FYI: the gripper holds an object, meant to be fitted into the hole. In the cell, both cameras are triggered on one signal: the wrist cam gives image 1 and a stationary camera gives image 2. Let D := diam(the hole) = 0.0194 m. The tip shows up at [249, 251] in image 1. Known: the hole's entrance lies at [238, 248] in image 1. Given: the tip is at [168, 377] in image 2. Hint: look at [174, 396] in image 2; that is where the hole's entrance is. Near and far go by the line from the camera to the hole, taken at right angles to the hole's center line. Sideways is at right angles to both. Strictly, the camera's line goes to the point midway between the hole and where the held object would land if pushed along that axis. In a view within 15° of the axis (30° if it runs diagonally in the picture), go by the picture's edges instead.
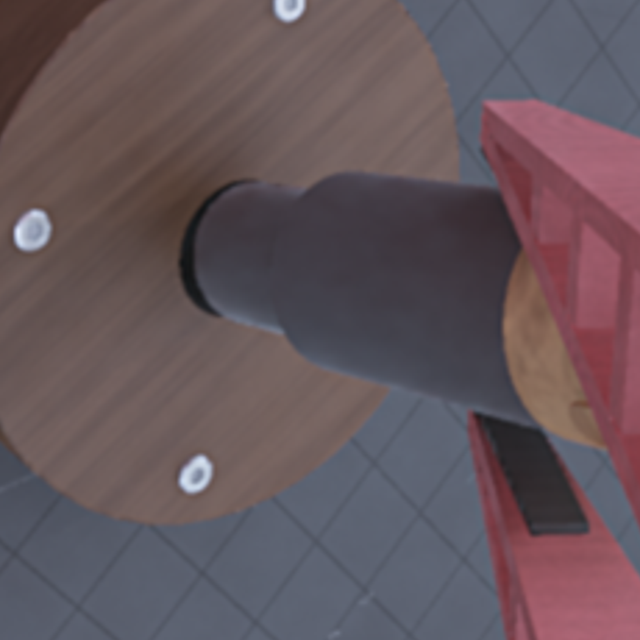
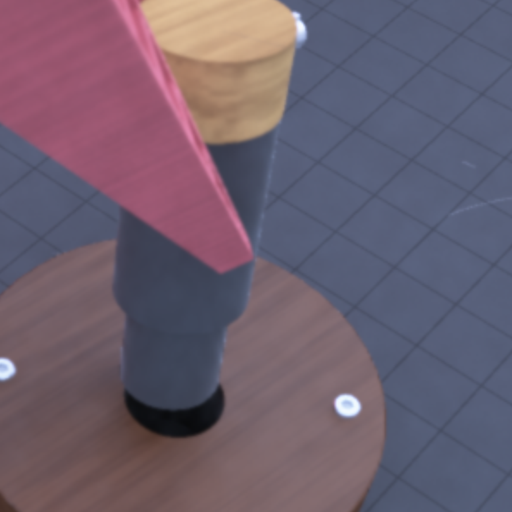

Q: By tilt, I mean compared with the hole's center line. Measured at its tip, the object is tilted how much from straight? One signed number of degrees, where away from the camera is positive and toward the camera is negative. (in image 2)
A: -11°
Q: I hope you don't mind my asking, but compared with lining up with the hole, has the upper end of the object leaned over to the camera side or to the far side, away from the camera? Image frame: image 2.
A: Far side
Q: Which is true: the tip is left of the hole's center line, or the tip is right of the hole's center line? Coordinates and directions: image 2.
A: Left
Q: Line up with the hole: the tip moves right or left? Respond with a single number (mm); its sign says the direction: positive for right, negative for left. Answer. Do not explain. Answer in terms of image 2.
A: 1.8
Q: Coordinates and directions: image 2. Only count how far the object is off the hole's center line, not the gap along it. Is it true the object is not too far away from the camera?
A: No
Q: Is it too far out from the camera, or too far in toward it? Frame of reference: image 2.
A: Too far out from the camera, 0.8 mm.
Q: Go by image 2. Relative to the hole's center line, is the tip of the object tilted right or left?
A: Right
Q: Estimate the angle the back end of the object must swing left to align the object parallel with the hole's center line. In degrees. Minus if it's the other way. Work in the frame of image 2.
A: -3
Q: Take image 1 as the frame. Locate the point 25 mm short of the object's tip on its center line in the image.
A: [372, 275]
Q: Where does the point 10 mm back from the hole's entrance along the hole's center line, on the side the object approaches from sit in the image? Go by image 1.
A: [282, 271]
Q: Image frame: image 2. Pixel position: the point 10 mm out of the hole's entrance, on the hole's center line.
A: [181, 364]
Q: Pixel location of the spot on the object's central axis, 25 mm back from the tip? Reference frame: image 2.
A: [182, 272]
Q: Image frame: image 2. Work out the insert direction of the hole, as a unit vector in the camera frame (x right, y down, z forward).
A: [-0.01, 0.58, 0.82]
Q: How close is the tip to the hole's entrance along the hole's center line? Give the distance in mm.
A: 4.5 mm
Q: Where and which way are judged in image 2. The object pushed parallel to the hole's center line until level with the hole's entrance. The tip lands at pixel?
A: [165, 392]
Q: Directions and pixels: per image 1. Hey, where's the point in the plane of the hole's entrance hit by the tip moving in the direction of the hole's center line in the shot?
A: [229, 241]
